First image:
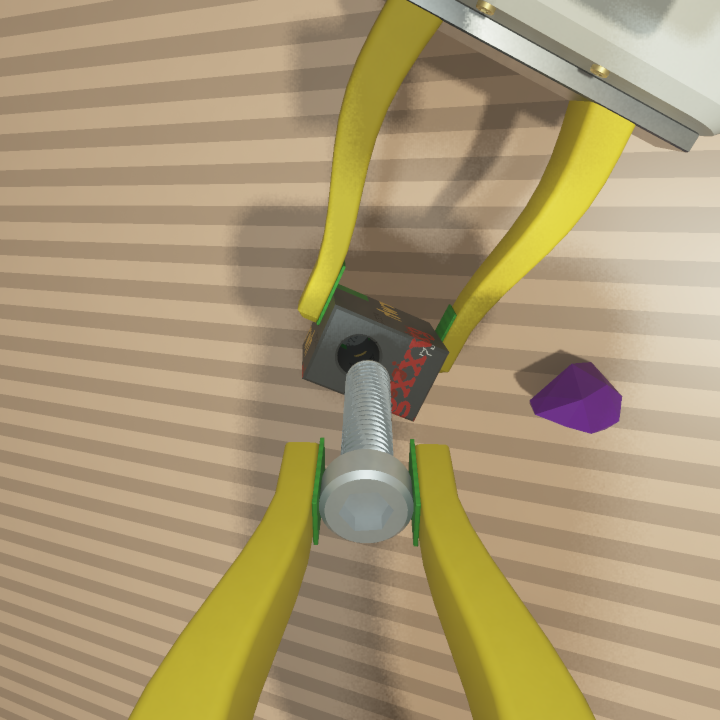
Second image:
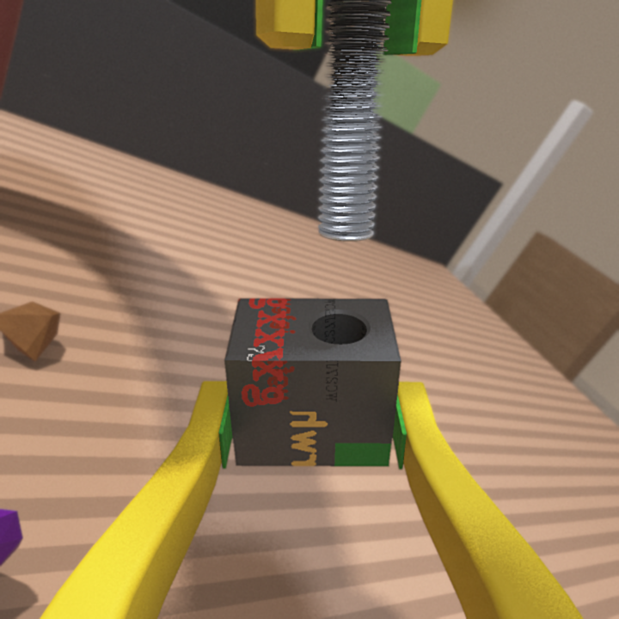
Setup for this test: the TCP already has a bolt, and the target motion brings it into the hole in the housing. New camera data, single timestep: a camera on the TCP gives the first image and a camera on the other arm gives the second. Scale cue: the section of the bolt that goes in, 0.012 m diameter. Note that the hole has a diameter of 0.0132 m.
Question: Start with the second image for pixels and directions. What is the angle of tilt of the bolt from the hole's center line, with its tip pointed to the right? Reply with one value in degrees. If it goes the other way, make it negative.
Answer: -1.0
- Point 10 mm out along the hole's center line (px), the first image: (361, 367)
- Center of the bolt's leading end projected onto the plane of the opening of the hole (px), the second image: (341, 331)
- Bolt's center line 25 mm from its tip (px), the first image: (367, 431)

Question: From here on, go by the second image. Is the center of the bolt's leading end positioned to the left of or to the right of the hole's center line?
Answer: Right

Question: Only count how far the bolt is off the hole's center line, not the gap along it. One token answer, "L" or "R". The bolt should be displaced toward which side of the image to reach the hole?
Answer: L
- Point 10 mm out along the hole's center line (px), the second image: (340, 289)
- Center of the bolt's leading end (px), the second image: (345, 234)
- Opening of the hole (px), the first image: (358, 356)
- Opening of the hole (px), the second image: (339, 326)

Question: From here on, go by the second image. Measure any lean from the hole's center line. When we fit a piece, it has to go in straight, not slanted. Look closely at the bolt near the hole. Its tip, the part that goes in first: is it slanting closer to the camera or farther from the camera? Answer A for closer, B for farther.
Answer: A
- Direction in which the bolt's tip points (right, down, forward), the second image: [-0.03, 0.92, 0.39]
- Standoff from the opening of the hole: 24.8 mm
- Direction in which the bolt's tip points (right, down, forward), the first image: [0.02, -0.46, 0.89]
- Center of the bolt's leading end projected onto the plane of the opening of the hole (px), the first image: (360, 349)
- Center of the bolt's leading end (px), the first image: (367, 378)

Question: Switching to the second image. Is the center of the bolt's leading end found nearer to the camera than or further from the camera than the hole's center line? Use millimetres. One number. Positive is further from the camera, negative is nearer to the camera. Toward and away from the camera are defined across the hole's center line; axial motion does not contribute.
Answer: -2.3

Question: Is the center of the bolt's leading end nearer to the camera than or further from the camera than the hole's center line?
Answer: Nearer
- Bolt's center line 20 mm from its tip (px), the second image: (351, 134)
